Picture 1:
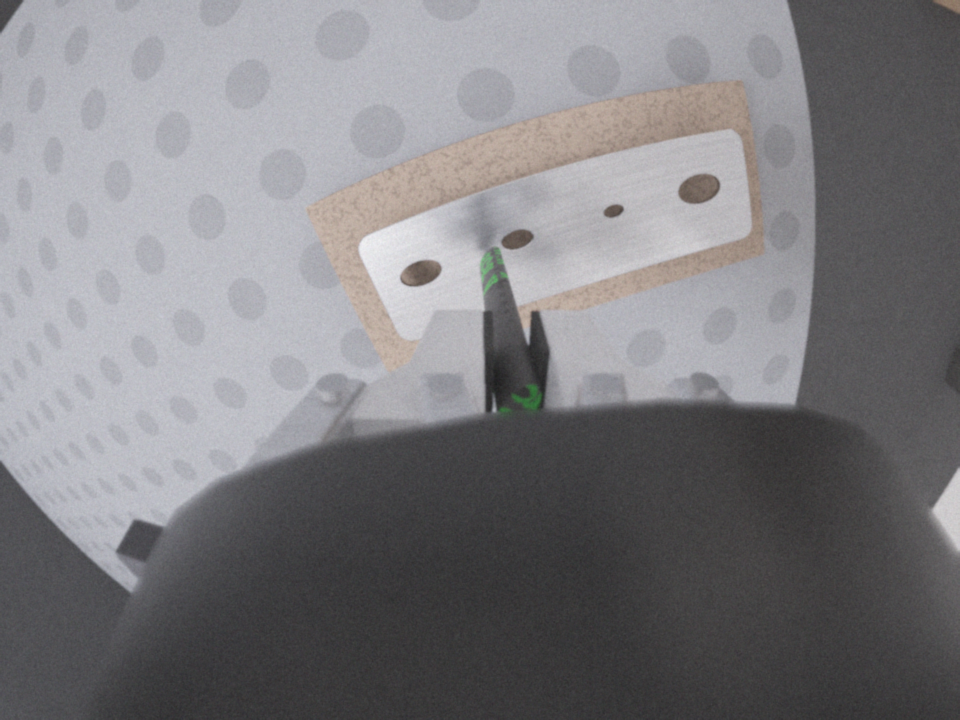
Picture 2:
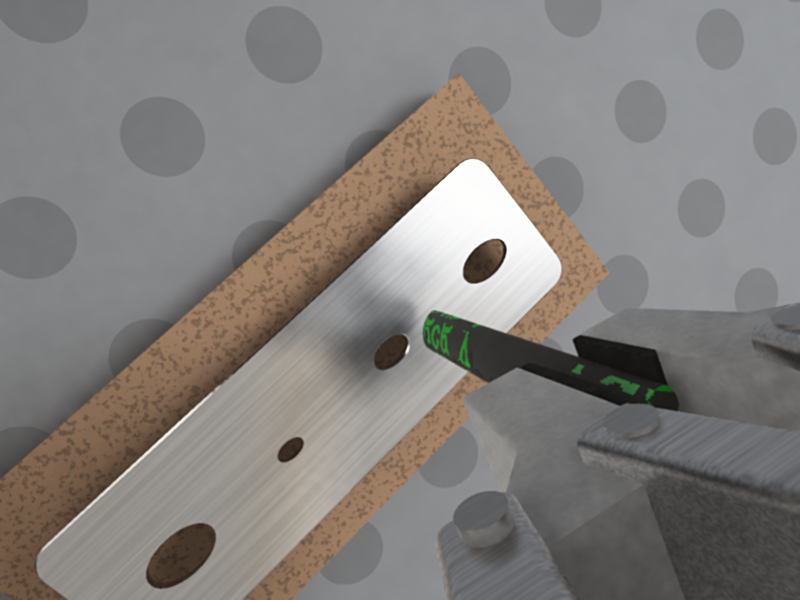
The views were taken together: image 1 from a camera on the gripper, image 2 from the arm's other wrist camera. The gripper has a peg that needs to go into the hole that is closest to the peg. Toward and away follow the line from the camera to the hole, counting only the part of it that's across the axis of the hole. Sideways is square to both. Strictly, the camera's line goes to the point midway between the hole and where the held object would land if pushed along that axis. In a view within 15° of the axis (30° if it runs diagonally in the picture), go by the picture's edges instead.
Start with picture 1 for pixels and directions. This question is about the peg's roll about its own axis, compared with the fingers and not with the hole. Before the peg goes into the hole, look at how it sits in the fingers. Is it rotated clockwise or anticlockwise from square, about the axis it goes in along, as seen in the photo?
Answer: It's rotated clockwise from square.
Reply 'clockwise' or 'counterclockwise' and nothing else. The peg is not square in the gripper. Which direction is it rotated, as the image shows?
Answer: clockwise
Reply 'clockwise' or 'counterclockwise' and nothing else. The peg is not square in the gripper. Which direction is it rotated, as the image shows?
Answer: clockwise
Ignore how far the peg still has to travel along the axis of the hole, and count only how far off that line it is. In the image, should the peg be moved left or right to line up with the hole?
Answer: Right
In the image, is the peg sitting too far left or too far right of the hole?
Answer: Left
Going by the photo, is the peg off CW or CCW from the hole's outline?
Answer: It's off 40° CCW.
